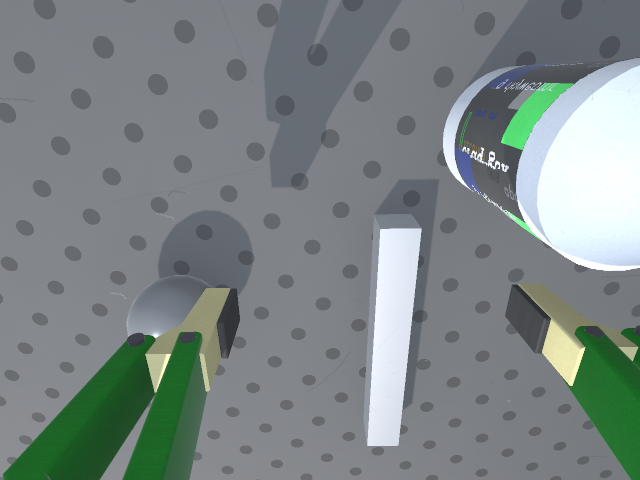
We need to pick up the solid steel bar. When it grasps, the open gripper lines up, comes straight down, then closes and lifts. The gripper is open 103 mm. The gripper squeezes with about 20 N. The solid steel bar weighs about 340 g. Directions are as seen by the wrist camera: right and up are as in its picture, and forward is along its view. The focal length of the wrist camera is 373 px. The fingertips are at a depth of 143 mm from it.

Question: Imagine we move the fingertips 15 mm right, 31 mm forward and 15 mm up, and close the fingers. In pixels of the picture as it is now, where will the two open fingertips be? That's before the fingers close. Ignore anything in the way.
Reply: (284, 259) and (505, 256)

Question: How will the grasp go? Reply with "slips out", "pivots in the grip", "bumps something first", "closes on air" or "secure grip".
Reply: secure grip
